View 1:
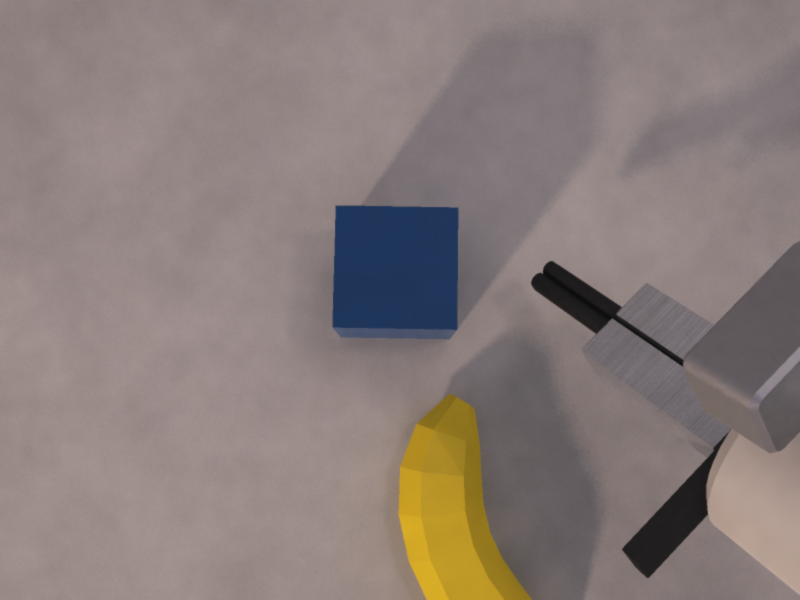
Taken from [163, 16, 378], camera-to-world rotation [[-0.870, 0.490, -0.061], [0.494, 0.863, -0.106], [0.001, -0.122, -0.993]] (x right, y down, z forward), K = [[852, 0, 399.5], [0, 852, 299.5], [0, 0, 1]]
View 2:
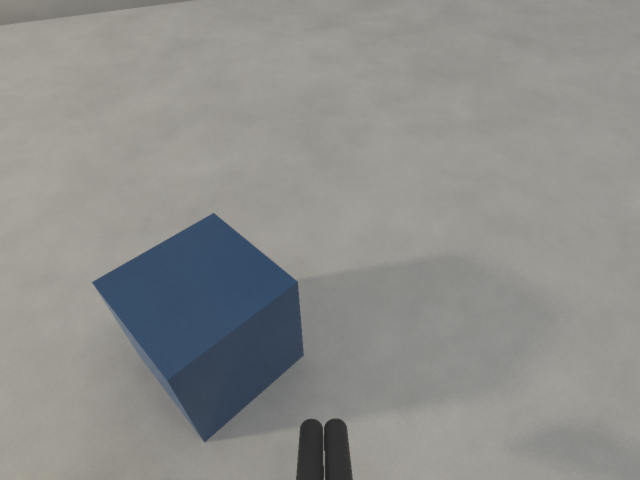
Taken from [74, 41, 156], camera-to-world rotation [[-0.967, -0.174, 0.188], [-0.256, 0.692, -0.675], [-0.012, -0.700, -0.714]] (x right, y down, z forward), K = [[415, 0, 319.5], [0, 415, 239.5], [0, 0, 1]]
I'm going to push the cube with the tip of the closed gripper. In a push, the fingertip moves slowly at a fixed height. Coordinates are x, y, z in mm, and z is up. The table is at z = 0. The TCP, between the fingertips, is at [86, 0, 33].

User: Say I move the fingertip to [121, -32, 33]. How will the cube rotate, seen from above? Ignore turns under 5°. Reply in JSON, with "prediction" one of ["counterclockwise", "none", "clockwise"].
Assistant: {"prediction": "counterclockwise"}

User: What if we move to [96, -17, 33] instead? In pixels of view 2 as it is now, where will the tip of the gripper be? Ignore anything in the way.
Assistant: [303, 371]

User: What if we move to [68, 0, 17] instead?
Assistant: [380, 467]
